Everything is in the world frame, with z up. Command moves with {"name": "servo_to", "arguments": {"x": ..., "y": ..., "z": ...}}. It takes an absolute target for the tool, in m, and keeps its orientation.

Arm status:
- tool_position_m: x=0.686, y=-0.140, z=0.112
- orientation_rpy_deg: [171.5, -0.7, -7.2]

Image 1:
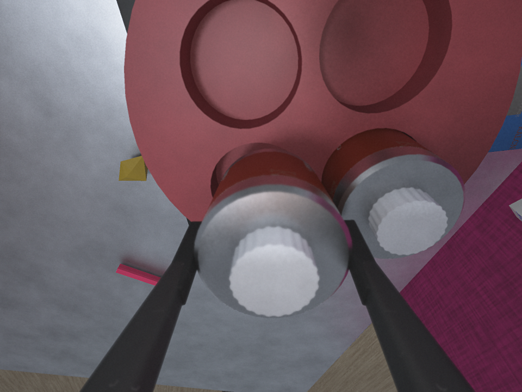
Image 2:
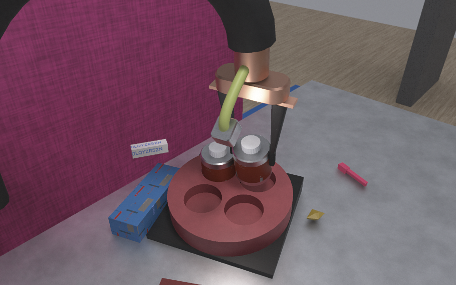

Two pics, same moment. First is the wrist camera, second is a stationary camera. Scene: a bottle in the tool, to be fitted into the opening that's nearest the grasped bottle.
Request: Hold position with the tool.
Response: {"name": "servo_to", "arguments": {"x": 0.686, "y": -0.140, "z": 0.112}}
